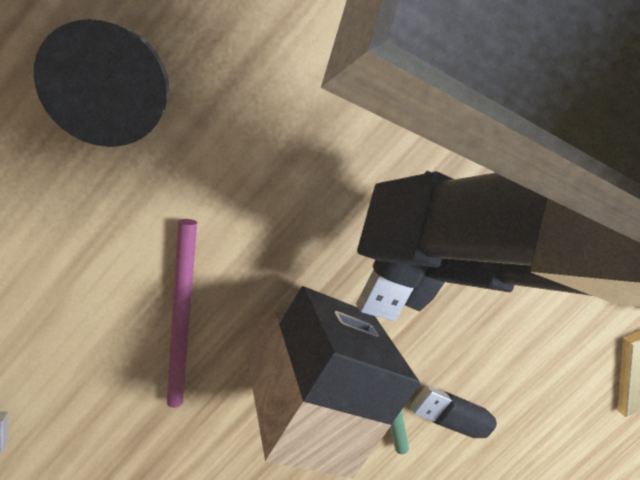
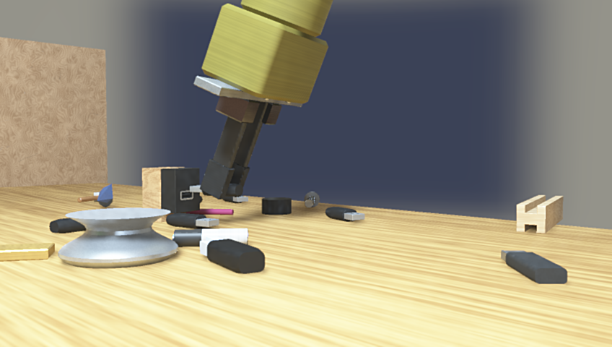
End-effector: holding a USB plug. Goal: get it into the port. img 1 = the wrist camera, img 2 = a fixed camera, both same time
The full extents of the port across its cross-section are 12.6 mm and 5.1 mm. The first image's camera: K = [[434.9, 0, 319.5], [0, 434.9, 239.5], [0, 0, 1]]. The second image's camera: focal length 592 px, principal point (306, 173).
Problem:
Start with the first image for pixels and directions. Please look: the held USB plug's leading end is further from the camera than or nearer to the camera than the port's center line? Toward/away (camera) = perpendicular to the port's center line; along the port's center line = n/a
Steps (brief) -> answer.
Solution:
The first image: tip at (375, 313), port at (356, 323)
The second image: tip at (194, 188), port at (186, 195)
Let g be the gap along the axis, d the offset away from the first image's camera, and s the offset to the right in the first image
s ≈ 2.8 mm
In the first image it looks 5.5 mm out along the axis: 0.94 g + 0.34 d = 5.5
In the second image it looks -5.5 mm across the axis (down is positive): 0.87 d - 0.49 s = -5.5
Solving: g = 7.6 mm, d = -4.7 mm
Final answer: Nearer

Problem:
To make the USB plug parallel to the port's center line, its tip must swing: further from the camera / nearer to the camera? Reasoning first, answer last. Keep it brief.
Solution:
If it were straight, the USB plug would be seen about 73° from end-on
It's seen about 69° from end-on
Its back end leans 73 - 69 = 4° nearer to the camera, so its tip points further from the camera
Final answer: Nearer

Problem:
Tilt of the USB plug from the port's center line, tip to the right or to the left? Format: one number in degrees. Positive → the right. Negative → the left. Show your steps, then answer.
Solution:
Tip at (375, 313)
10 mm back along its center line: (390, 283)
If it were straight, that would be at (393, 284)
The difference has a component of 3.0 px to the left
At about 3.63 px/mm, that's 3.0 / 3.63 = 0.8 mm
Its back end leans asin(0.8 / 10) = 5° that way, so its tip points to the right
Final answer: 5
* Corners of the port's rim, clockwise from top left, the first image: (337, 313), (370, 325), (376, 334), (342, 322)
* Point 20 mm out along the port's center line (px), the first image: (391, 269)
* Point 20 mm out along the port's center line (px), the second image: (205, 196)
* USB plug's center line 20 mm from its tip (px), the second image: (215, 189)
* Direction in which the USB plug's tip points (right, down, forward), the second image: [-0.90, -0.02, 0.43]
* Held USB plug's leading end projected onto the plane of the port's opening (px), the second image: (187, 188)
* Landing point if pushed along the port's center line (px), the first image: (361, 333)
